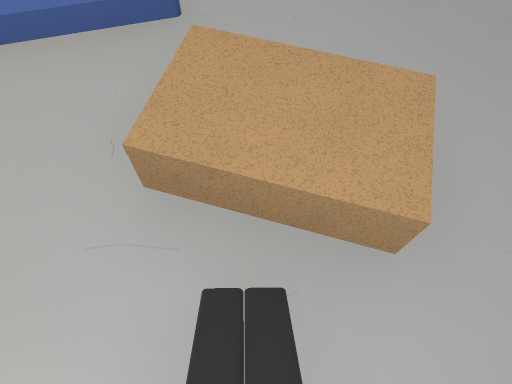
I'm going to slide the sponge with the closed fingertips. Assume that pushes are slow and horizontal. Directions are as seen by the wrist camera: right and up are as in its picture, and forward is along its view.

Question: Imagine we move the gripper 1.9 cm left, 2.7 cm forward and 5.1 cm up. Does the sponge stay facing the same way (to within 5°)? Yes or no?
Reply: No

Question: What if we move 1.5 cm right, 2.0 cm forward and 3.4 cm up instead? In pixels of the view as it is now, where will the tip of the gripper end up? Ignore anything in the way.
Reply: [284, 196]
